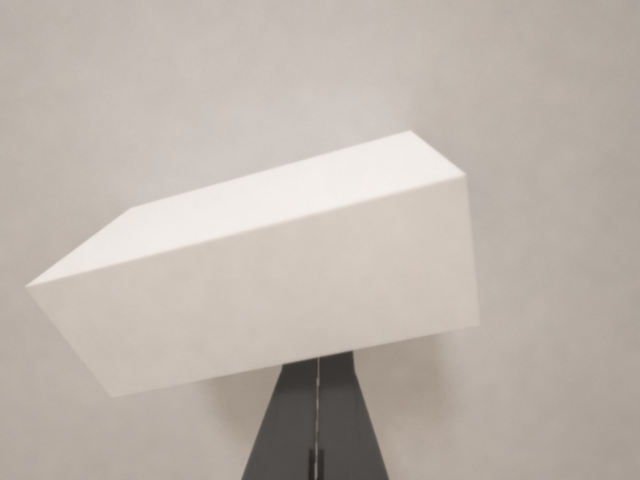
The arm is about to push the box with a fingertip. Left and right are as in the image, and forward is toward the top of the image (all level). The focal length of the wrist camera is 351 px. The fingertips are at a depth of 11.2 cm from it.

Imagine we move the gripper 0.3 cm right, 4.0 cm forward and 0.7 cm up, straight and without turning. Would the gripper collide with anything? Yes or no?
Yes
